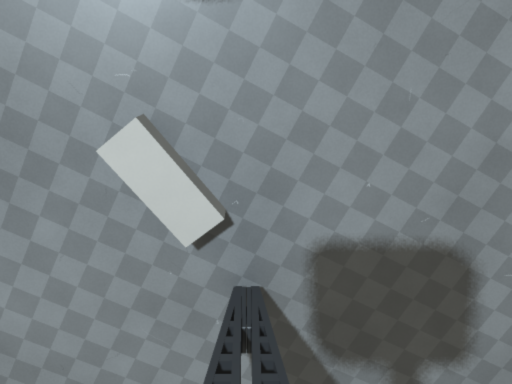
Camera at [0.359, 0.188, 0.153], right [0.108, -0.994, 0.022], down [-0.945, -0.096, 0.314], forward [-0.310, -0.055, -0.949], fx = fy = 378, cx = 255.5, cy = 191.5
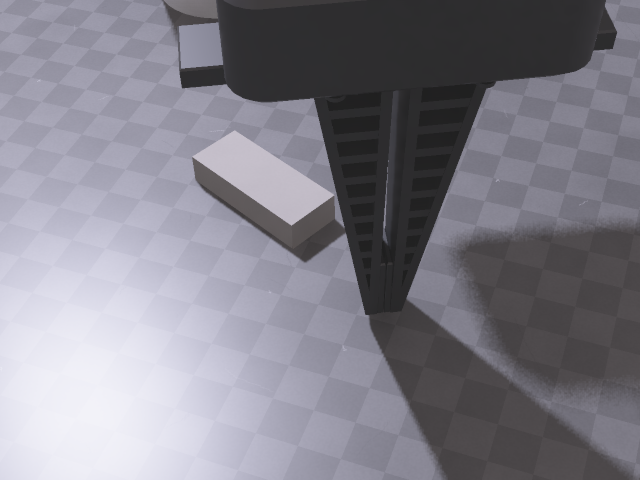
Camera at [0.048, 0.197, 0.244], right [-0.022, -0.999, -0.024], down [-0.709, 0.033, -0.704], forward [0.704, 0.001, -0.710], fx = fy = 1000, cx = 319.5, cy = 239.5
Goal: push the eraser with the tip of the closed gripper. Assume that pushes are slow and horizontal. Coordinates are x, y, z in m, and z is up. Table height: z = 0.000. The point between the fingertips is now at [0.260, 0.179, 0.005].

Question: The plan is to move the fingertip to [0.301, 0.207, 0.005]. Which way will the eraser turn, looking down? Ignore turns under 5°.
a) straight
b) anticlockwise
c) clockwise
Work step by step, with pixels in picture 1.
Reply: The push goes from [246, 298] to [187, 208].
In picture 1, it goes mostly up.
The center of mass is at [165, 182].
The push's line passes through the center of mass.
Pushing up, through the center of mass, slides it with almost no turn.
Answer: a
